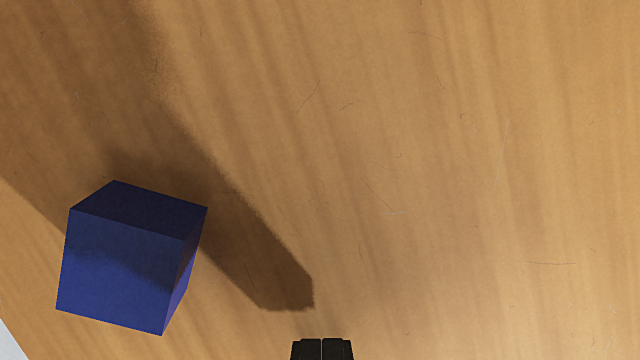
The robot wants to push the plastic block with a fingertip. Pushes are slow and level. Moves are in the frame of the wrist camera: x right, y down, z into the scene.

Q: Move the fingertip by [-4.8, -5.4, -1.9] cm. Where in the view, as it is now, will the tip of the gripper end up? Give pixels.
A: [168, 205]

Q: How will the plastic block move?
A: It slides, and turns counterclockwise by about 45° (seen from above).
